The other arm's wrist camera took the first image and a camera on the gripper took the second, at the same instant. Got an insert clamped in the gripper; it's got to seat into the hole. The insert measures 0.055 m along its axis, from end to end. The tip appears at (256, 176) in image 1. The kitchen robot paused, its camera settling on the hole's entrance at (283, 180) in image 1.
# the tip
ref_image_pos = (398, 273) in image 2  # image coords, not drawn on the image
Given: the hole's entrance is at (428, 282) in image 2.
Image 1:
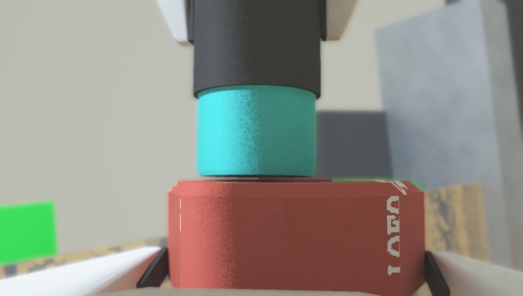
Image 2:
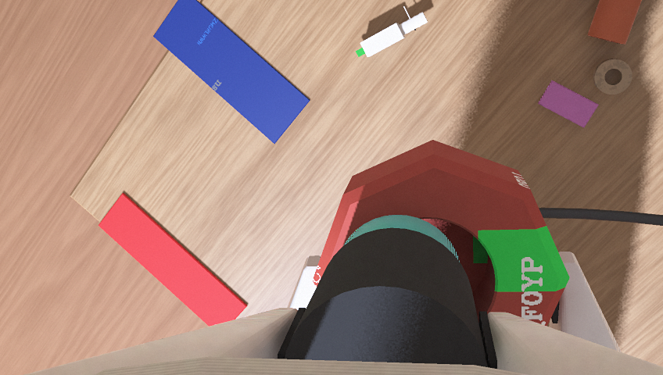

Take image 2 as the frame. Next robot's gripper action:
Swing the insert's tail end 3° away from the camera, pivoting on its tip. Move the insert 6.9 mm right and 2.0 mm away from the camera. Then push it straight in.
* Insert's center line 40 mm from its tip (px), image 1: (257, 13)
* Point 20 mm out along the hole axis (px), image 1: (283, 94)
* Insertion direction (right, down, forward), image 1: [0.00, 1.00, -0.05]
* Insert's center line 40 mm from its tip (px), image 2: (389, 344)
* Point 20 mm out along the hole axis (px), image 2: (428, 319)
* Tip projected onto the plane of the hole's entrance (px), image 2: (398, 272)
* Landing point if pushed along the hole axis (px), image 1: (256, 180)
